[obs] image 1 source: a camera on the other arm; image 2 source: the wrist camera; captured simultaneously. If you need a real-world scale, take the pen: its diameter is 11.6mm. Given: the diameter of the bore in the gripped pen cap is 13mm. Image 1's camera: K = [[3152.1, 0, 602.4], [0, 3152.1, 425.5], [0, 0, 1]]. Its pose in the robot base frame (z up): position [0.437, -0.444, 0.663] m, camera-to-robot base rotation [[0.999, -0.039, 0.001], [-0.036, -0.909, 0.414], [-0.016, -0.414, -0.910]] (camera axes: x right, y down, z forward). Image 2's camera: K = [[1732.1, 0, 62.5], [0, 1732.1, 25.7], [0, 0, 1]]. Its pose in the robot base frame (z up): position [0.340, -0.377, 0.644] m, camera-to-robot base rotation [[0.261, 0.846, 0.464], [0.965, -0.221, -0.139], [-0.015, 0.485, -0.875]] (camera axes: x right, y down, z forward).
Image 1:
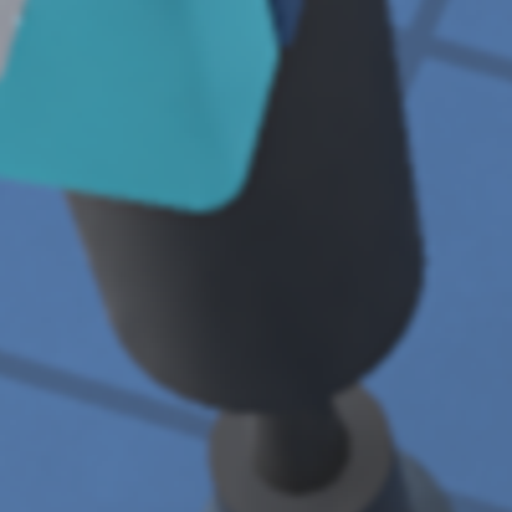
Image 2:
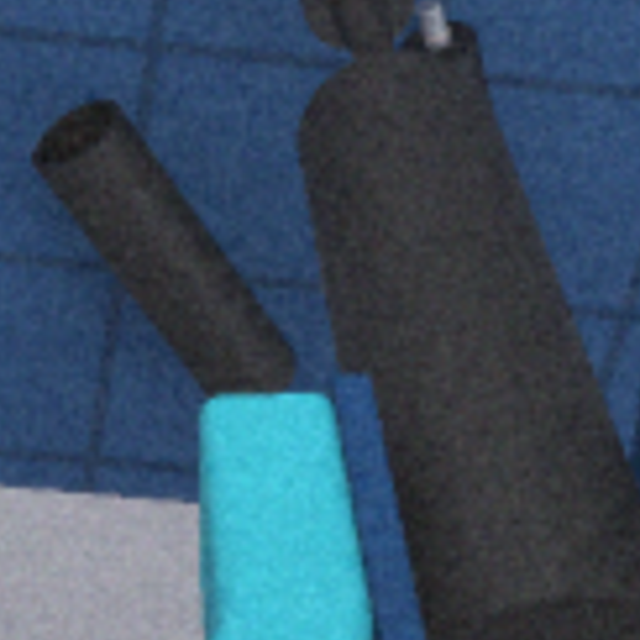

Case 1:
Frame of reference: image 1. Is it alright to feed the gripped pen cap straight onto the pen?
Yes. It's lined up and straight, so push it straight on.
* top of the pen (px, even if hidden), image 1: (280, 371)
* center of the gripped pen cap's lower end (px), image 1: (264, 270)
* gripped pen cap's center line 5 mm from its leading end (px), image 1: (252, 222)
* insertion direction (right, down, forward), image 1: [0.02, 0.41, 0.91]
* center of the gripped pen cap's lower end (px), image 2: (395, 134)
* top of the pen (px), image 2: (374, 56)
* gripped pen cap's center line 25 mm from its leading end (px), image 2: (450, 329)
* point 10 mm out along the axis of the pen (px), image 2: (391, 117)
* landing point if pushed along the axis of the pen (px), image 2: (374, 61)
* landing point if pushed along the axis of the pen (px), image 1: (290, 372)
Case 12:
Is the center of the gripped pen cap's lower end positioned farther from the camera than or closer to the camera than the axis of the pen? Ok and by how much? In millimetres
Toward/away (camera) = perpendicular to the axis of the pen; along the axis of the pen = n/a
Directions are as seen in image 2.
0.5 mm farther
